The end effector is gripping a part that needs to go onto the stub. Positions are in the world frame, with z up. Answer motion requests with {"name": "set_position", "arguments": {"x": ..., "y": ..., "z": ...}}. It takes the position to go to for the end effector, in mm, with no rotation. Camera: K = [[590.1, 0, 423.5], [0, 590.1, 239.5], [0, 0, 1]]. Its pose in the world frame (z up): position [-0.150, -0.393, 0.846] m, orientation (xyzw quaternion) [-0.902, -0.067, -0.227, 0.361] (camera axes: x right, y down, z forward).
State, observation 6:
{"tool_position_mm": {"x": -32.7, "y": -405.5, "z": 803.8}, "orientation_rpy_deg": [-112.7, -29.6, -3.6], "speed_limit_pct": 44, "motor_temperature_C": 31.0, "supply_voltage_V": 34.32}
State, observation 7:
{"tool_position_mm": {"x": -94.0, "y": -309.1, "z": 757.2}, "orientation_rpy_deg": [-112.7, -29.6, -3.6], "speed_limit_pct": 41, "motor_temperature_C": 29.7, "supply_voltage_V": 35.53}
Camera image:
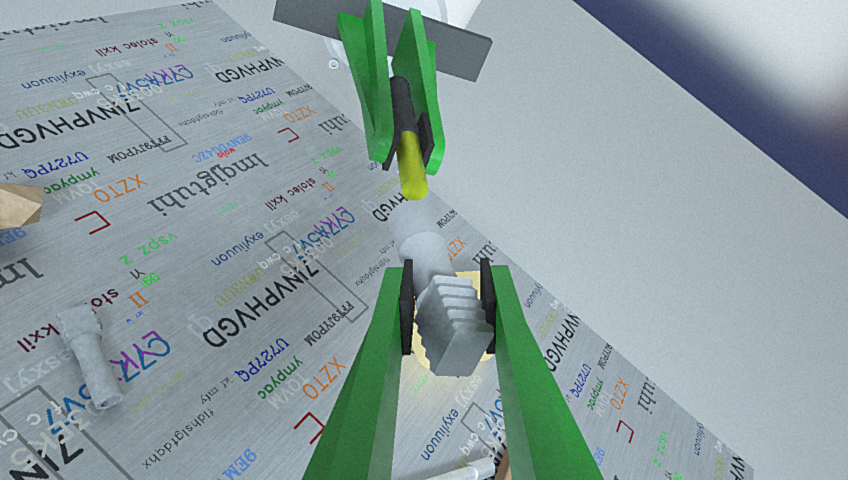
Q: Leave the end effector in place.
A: {"name": "set_position", "arguments": {"x": -94.0, "y": -309.1, "z": 757.2}}

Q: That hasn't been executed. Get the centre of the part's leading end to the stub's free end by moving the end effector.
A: {"name": "set_position", "arguments": {"x": -92.5, "y": -298.7, "z": 758.1}}

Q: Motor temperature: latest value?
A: 29.7 C
